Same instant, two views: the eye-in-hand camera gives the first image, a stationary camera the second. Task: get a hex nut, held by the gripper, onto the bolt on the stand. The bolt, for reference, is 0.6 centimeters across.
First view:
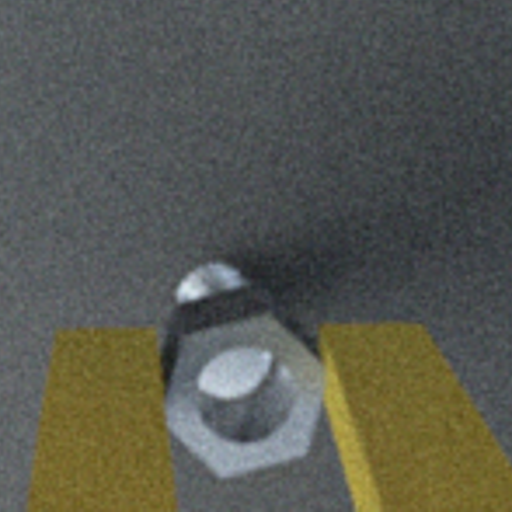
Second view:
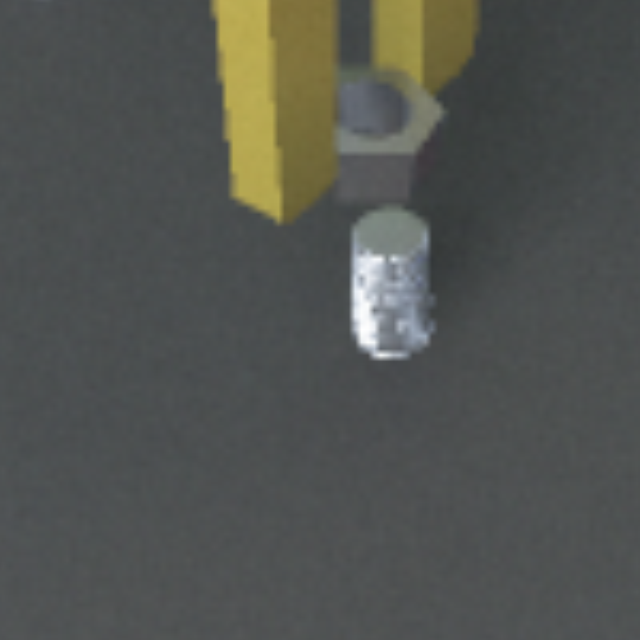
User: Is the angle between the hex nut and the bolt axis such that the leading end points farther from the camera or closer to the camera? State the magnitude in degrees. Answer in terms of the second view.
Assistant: 0°
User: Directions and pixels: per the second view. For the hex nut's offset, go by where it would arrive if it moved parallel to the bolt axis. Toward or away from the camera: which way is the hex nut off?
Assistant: Away from the camera
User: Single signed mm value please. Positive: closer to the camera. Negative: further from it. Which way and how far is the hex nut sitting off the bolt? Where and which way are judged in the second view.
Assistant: -1.4
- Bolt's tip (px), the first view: [227, 357]
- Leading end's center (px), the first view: [233, 358]
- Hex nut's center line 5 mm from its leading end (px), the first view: [245, 395]
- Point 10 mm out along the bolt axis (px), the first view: [239, 416]
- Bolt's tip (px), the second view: [390, 233]
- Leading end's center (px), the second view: [364, 159]
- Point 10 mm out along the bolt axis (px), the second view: [388, 135]
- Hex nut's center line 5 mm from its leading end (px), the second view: [371, 110]
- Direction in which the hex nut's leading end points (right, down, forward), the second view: [-0.14, 0.71, 0.69]
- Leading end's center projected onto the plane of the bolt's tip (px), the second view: [366, 220]
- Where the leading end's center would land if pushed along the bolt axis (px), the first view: [225, 323]
